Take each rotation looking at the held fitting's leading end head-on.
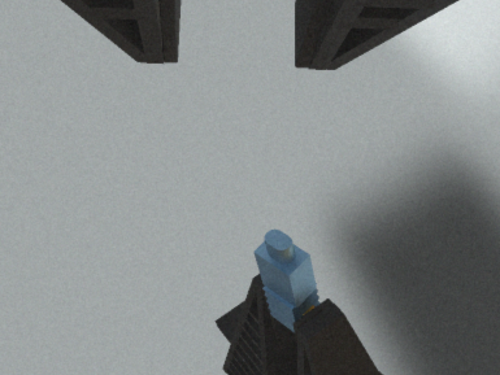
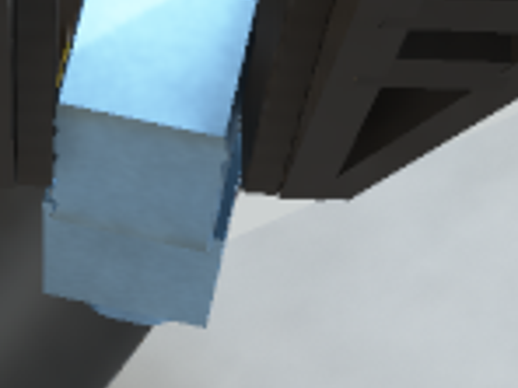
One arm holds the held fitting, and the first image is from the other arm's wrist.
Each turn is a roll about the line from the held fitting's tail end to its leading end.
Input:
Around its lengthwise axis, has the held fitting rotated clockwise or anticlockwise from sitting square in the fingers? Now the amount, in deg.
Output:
anticlockwise, 11 deg

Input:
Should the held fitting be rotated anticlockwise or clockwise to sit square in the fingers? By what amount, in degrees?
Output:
clockwise, 11 deg
